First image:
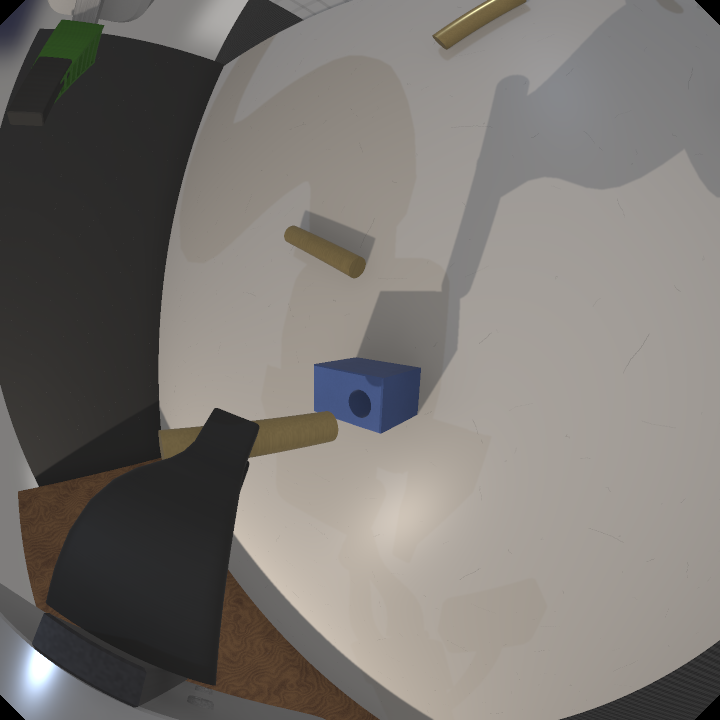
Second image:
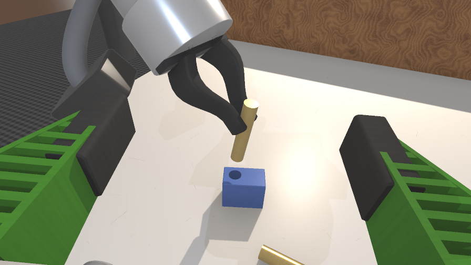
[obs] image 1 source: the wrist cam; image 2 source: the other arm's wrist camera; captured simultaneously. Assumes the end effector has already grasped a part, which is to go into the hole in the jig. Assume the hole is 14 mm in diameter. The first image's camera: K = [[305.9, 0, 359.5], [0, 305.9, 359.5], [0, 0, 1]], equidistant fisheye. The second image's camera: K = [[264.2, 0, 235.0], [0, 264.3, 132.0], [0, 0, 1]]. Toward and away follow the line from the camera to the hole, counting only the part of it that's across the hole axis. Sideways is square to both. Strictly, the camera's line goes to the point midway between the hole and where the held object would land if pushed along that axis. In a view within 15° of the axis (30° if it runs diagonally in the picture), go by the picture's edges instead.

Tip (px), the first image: (328, 426)
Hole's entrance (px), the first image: (359, 403)
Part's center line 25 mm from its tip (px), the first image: (278, 434)
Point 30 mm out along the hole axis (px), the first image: (313, 419)
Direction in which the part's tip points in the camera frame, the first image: [0.73, -0.01, 0.68]
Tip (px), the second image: (236, 157)
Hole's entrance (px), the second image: (235, 174)
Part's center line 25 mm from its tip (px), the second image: (241, 140)
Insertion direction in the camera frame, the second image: [-0.03, 0.80, 0.60]
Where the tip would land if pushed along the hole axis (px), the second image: (236, 170)
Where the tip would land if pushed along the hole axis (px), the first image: (357, 415)
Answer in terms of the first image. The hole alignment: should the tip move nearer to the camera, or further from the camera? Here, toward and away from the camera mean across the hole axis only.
Nearer
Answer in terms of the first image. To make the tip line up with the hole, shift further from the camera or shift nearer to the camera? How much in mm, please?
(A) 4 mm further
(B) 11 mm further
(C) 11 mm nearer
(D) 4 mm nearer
D
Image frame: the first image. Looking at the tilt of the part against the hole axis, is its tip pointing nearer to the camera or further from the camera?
Nearer
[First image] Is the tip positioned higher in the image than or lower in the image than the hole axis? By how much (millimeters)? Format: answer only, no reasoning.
5 mm lower
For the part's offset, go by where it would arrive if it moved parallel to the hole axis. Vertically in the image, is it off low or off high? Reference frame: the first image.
Low
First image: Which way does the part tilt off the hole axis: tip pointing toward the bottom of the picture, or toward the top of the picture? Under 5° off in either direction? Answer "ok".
Down
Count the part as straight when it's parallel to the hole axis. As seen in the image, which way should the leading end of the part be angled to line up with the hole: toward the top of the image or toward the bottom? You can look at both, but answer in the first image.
top
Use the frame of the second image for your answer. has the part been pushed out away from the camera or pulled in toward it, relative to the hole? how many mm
pushed out away from the camera, 6 mm
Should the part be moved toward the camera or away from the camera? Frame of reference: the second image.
toward the camera
